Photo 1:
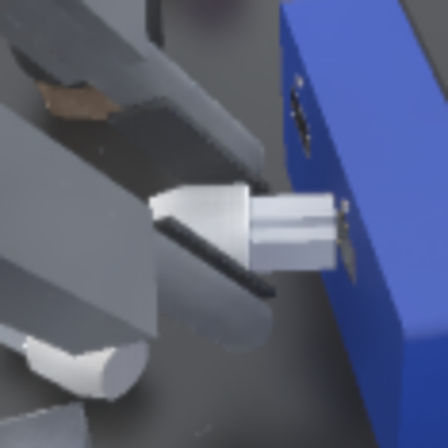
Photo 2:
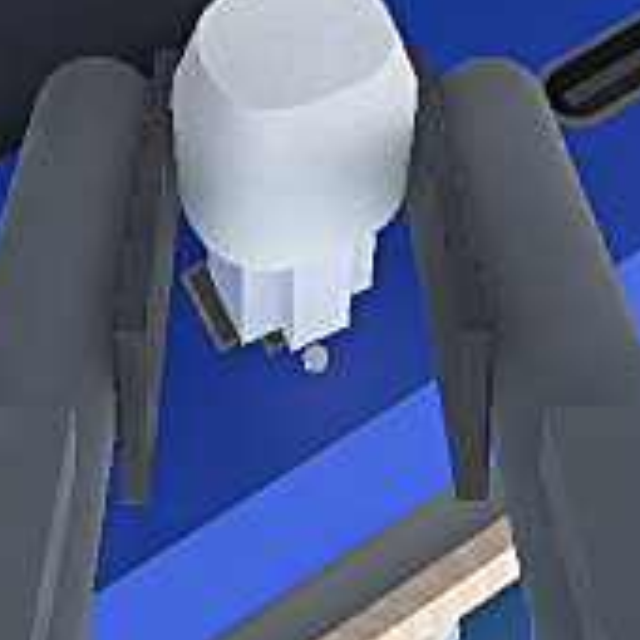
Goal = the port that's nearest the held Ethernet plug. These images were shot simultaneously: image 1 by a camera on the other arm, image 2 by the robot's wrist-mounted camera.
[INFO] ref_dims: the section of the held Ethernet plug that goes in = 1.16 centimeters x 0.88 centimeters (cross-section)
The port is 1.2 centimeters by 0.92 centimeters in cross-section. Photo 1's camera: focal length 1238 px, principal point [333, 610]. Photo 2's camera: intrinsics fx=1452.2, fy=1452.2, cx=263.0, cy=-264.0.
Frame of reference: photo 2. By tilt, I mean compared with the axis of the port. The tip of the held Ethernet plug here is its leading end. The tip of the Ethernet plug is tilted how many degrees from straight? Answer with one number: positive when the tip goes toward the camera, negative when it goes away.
+2°
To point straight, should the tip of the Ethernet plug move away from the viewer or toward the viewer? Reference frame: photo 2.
away
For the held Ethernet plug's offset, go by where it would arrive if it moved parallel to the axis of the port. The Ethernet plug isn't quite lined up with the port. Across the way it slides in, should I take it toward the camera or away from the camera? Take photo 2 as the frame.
away
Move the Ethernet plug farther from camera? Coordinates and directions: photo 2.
Yes
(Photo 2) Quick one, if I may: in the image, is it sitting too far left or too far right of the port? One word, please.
right
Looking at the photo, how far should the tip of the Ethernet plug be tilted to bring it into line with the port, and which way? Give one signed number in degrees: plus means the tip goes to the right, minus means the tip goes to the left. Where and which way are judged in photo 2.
9°
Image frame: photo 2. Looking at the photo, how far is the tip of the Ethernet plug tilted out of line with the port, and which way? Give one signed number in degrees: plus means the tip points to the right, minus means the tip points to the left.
-9°
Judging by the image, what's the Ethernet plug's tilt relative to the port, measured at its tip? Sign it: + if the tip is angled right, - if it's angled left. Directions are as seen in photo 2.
-9°
